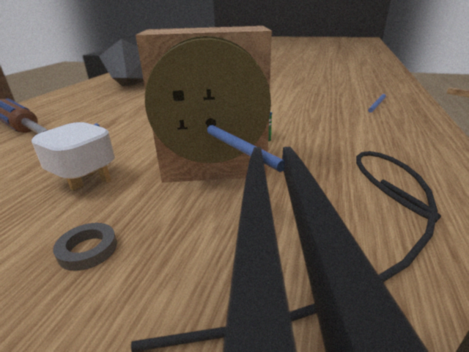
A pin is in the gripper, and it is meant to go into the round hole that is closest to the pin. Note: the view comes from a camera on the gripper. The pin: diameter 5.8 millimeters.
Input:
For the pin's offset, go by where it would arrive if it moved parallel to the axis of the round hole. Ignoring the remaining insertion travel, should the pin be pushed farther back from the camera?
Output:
No.
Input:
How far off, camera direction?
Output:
2.8 mm too far from the camera.
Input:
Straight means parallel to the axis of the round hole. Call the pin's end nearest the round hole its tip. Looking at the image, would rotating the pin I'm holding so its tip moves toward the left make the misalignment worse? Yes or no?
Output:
Yes
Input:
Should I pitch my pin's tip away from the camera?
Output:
No.
